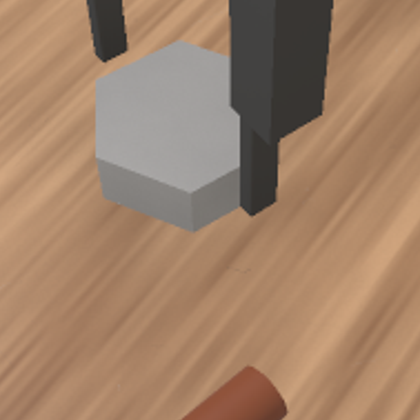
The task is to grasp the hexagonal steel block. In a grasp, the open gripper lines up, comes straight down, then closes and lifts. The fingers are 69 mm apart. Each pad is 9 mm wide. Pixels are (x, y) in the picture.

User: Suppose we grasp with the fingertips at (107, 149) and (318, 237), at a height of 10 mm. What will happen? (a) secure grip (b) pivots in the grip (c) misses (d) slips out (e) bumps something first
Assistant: e
